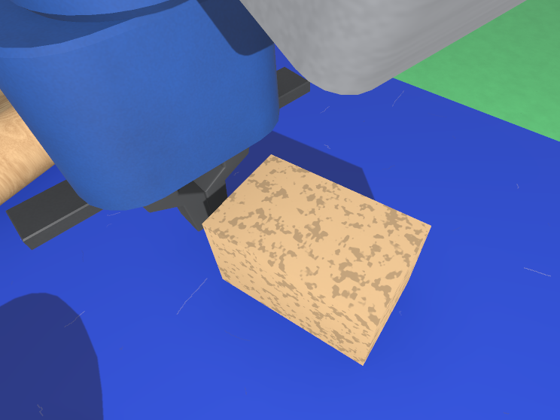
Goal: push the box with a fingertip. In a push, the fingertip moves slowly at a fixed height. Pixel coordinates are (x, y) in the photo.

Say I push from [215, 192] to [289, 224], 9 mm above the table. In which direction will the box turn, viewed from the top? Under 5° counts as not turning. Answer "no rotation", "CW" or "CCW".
CW
